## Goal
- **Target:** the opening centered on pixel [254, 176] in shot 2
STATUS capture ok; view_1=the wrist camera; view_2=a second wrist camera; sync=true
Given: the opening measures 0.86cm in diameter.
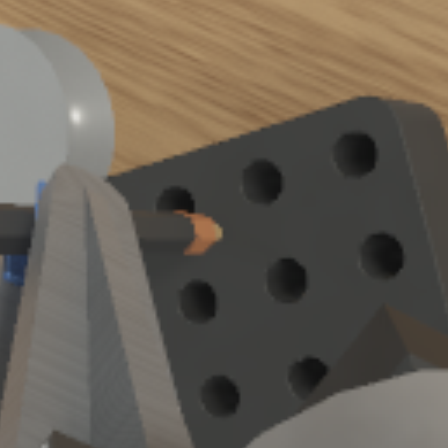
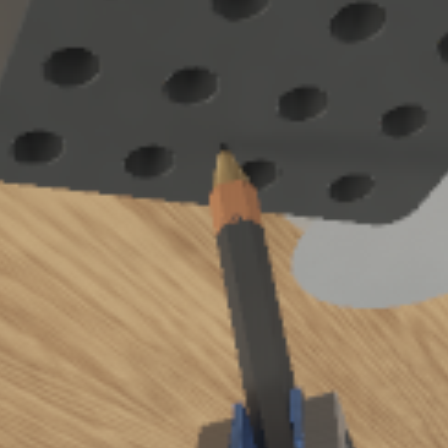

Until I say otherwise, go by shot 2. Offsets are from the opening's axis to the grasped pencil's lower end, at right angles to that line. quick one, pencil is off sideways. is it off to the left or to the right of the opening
to the left
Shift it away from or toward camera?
Away
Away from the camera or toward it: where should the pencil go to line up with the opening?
Away from it
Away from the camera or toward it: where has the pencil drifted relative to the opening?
Toward it
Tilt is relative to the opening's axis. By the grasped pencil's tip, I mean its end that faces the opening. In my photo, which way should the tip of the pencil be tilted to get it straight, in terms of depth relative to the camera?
Away from the camera
